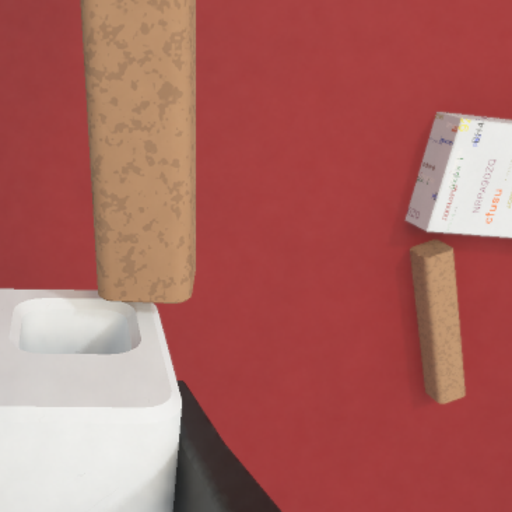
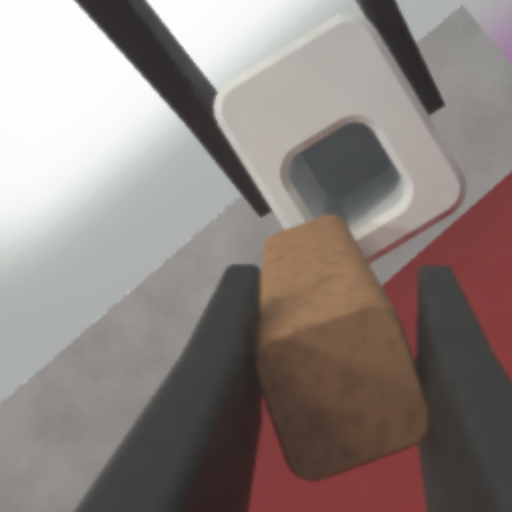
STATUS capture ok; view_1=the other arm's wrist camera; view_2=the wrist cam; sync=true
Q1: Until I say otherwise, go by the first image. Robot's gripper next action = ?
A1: Tilt the held object's tail end 4.7° to the right and 2.7° away from the viewer, pivoting on its tip. Twist it 12.6° anticlockwise, as seen from its tail end. Move the held object 12 mm to the left and 10 mm toward the viewer. Then push it straight in.
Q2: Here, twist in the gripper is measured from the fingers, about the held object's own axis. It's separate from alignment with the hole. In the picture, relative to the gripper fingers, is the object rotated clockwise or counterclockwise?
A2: It's rotated counterclockwise.
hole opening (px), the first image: (74, 324)
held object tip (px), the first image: (147, 283)
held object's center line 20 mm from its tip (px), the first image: (144, 169)
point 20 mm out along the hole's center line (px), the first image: (77, 204)
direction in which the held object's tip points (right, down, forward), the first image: [0.07, 0.90, 0.42]
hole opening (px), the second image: (346, 181)
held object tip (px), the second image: (314, 264)
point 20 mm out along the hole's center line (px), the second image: (348, 199)
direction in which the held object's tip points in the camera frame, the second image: [-0.08, -0.02, 1.00]
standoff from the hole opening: 3 mm
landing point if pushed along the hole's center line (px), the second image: (315, 260)
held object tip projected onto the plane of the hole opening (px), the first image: (146, 301)
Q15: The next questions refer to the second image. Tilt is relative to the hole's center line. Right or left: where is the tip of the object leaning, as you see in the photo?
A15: left
